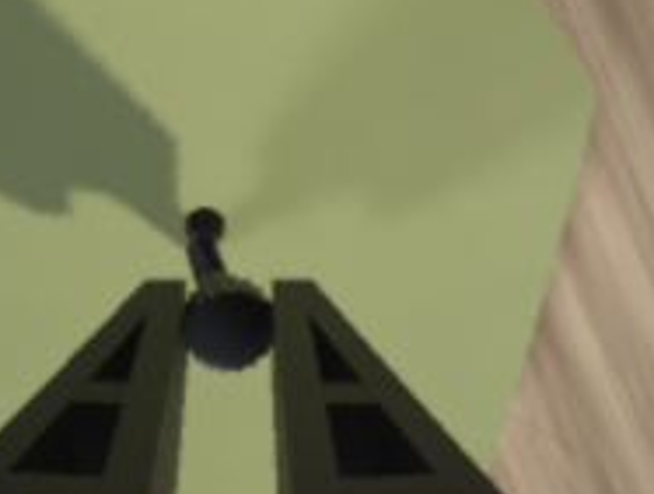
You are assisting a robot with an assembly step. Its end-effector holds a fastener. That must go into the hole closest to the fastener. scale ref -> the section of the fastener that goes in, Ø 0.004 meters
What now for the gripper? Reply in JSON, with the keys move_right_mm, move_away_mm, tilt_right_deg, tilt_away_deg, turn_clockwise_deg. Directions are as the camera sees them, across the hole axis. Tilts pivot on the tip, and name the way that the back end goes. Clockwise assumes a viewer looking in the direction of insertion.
{"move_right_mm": 0.1, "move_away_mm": -2.3, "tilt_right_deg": -10, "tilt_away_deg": 0, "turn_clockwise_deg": 0}
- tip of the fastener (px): (201, 249)
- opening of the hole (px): (204, 226)
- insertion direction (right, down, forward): [0.00, -0.14, 0.99]
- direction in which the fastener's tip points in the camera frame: [-0.17, -0.16, 0.97]
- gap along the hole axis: 2 mm
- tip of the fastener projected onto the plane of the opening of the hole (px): (202, 243)
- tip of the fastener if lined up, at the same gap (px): (204, 231)
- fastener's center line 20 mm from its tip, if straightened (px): (194, 321)
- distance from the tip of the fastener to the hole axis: 2 mm
